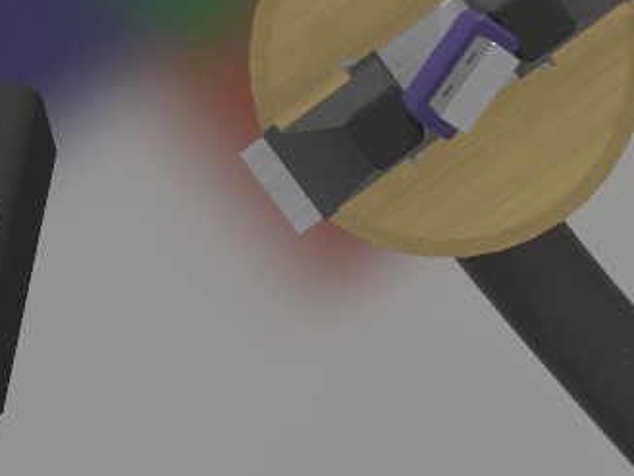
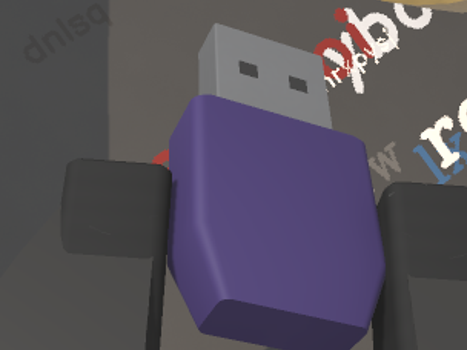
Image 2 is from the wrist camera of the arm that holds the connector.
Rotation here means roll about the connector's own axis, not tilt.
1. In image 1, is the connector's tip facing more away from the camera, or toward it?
Toward
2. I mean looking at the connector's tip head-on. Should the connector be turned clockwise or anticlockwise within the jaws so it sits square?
Clockwise
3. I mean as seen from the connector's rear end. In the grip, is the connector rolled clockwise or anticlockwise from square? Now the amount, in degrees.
18.3 degrees clockwise
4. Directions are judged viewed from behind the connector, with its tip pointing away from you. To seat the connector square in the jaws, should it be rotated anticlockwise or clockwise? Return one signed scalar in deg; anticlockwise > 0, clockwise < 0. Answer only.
18.3
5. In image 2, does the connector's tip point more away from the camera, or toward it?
Away
